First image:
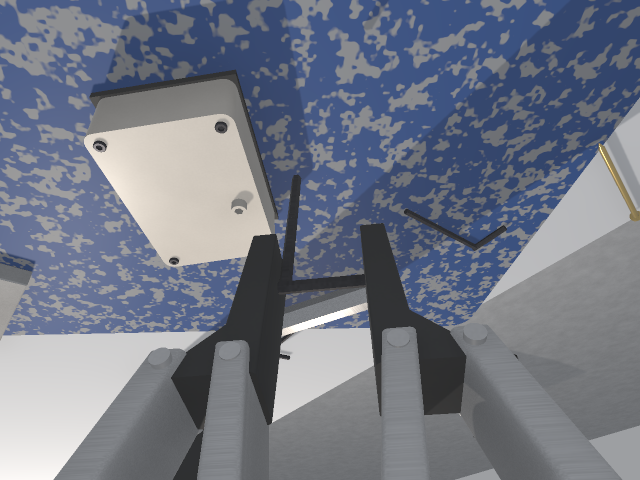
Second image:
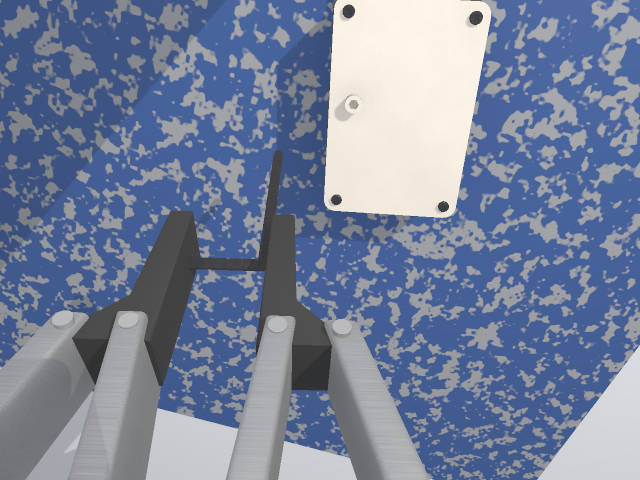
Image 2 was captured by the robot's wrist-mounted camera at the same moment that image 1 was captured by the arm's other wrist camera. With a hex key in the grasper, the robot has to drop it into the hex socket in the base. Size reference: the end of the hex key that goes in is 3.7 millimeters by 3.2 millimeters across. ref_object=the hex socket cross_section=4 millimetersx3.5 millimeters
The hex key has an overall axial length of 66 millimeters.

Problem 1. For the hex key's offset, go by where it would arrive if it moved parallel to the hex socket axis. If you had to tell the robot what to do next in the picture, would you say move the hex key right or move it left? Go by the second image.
I'd say move it right.
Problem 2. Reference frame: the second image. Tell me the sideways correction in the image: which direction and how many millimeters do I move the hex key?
Right, 29.7 mm
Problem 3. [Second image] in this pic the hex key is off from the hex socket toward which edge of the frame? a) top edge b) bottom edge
b
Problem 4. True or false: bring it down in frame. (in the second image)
False
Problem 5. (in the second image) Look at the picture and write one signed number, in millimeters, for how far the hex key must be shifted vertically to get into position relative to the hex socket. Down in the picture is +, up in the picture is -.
-18.5 mm
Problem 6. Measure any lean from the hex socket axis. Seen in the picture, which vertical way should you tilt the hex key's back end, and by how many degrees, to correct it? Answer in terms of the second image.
Up, 15.4°
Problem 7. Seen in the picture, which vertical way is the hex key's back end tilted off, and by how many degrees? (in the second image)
Down, 15.4°
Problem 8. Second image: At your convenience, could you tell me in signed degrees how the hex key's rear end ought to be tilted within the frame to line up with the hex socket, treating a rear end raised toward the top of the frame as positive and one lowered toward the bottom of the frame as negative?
+15.4°
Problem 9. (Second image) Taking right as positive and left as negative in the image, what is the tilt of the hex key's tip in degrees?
-2.9°
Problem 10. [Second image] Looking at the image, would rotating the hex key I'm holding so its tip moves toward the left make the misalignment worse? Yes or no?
Yes
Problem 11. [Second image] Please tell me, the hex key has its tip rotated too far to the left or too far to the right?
Too far to the left.
